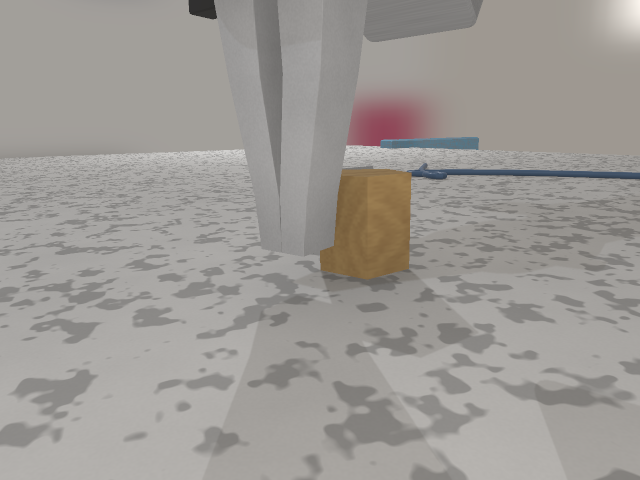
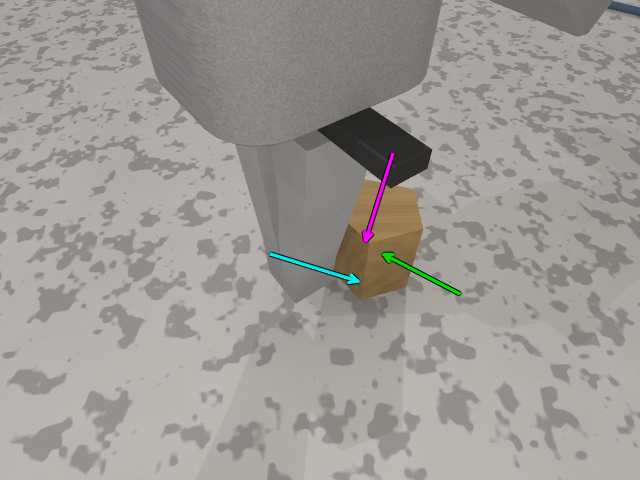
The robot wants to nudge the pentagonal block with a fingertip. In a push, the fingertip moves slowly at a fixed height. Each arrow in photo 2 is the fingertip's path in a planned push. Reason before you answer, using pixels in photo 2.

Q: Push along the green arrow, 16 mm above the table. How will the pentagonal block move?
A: Center of mass: (374, 240)
Path: (459, 293) to (383, 254)
Looking along the push, its line passes 2 mm left of the center of mass.
That leaves almost no lever to turn it.
Answer: It slides along with almost no turn.
